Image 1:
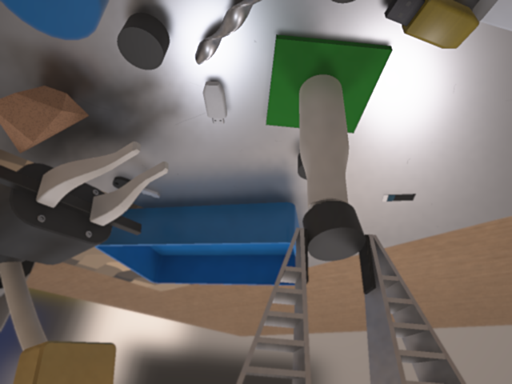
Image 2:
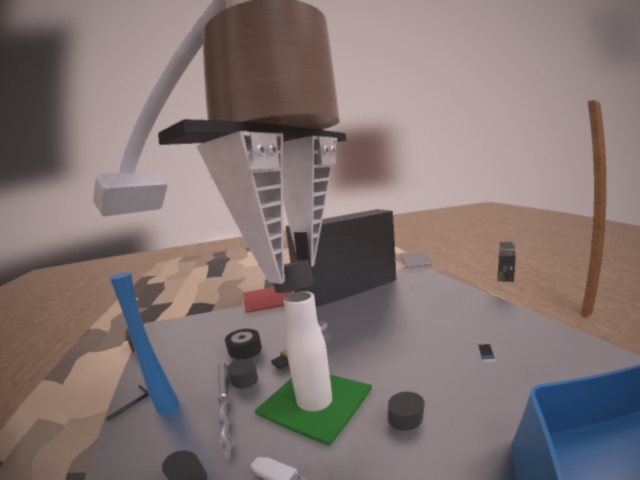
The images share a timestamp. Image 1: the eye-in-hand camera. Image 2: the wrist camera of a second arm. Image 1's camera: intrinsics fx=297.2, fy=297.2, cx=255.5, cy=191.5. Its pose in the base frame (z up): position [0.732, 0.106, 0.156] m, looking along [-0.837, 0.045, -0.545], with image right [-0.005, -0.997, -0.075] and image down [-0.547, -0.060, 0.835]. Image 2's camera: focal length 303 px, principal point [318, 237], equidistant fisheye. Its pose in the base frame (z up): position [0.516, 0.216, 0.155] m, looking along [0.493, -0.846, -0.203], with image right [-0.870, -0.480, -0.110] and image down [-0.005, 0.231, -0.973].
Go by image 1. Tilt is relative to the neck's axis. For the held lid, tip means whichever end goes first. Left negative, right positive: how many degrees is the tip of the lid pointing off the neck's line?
-9°
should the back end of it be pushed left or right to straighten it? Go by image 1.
left
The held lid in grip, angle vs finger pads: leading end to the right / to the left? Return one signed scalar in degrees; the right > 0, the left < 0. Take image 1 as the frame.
-6
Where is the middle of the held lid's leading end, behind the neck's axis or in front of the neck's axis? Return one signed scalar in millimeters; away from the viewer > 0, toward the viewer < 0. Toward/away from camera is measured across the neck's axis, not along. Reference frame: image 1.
-1.9
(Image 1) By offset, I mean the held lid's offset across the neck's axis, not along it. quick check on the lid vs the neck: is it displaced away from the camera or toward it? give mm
toward the camera, 1.9 mm
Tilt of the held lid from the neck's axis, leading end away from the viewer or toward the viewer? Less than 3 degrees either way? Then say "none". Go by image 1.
away
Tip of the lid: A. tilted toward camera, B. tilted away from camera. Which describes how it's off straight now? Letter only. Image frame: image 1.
B
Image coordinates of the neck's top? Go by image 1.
[327, 209]
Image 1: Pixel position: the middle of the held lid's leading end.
[328, 218]
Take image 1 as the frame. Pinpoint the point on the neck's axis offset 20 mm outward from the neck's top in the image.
[330, 250]
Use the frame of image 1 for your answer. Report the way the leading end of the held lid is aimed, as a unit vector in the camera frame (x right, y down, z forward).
[-0.05, -0.70, 0.71]
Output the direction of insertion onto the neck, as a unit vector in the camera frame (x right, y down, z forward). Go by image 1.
[0.08, -0.83, 0.55]
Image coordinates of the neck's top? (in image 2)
[298, 296]
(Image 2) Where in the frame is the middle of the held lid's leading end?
[294, 287]
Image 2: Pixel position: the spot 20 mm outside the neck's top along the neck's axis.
[294, 265]
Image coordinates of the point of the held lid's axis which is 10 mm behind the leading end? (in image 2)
[290, 271]
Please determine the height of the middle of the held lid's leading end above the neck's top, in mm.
5.7
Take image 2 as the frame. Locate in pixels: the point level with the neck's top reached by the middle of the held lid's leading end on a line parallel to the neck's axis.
[295, 296]
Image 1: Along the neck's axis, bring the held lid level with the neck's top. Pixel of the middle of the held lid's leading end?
[328, 207]
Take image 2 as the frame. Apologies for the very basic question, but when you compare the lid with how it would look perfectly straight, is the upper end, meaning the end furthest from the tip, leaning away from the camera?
Yes
